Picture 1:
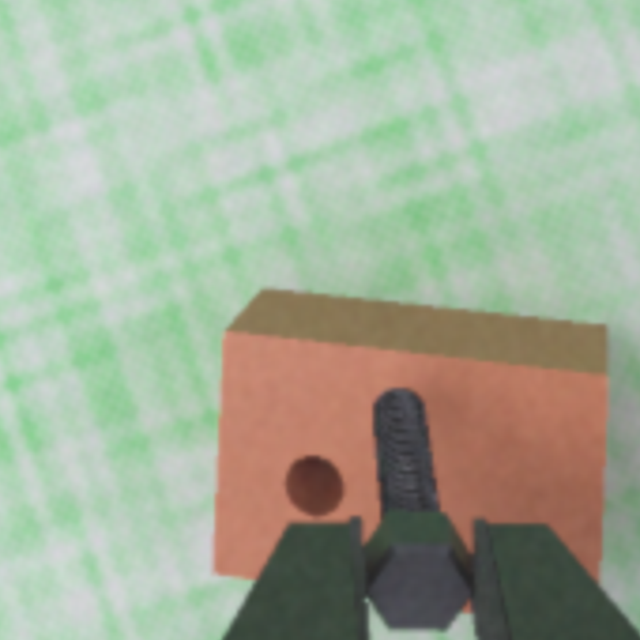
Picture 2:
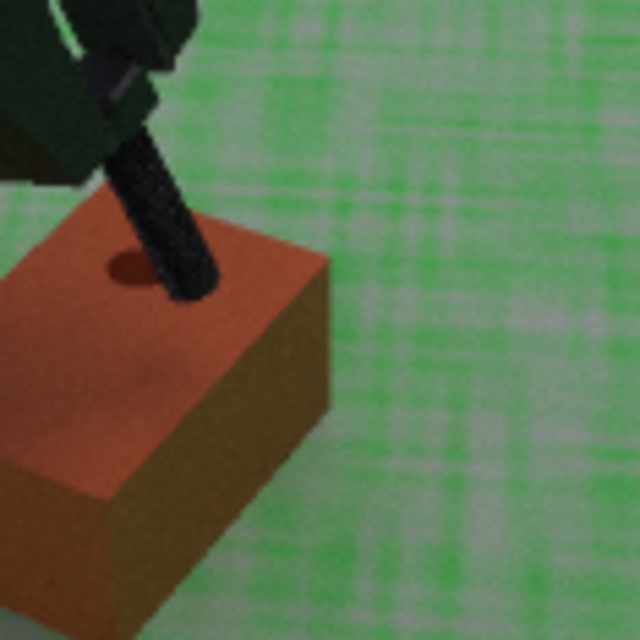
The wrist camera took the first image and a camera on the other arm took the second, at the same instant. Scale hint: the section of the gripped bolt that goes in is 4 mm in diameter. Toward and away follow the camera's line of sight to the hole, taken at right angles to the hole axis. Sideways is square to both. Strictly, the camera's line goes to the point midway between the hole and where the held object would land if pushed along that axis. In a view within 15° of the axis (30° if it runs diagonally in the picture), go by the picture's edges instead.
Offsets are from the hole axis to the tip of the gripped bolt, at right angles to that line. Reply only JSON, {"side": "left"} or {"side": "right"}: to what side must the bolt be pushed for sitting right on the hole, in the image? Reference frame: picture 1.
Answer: {"side": "left"}
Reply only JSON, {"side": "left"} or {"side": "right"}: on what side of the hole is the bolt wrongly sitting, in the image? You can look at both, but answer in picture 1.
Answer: {"side": "right"}
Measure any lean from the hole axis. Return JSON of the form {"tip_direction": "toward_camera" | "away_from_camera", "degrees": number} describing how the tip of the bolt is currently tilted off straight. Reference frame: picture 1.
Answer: {"tip_direction": "toward_camera", "degrees": 11}
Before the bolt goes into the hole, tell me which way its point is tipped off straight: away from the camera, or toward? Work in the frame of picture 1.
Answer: Toward
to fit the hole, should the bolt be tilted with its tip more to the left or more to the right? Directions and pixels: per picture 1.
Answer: right
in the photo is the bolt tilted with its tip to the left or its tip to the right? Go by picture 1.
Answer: left
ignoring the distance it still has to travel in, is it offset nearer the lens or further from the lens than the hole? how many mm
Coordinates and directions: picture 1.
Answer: nearer the lens, 11 mm
